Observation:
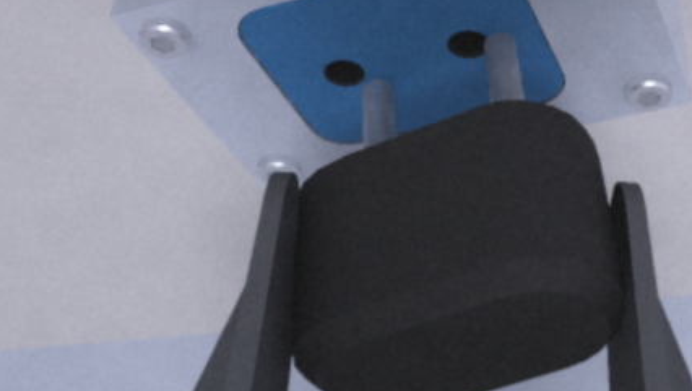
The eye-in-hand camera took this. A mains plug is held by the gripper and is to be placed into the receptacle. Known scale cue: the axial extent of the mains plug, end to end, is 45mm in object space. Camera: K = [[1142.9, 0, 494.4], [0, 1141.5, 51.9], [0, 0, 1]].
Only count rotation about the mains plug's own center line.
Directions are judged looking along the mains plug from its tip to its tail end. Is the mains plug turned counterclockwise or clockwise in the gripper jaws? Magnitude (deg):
Clockwise, 27 degrees

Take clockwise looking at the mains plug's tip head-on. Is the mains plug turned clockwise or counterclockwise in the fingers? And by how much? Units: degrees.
Clockwise, 27 degrees

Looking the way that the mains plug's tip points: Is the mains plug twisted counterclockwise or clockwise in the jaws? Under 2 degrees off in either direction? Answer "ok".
Counterclockwise
